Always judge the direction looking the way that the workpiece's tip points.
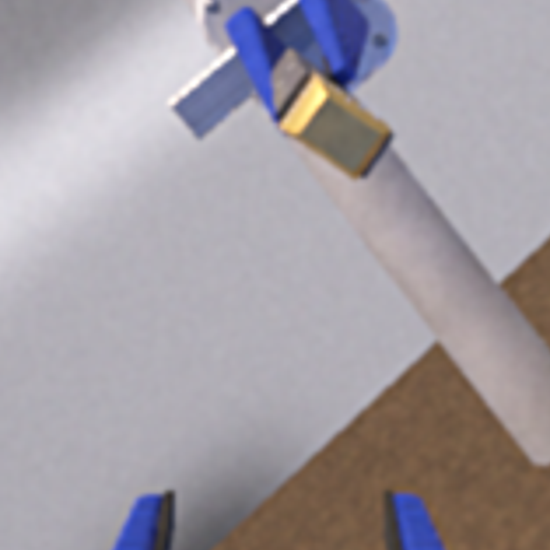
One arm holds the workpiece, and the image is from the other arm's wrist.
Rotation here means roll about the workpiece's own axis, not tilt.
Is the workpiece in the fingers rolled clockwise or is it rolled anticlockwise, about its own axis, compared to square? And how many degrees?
15° clockwise
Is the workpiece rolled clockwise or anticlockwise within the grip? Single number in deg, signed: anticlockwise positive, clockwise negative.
-15
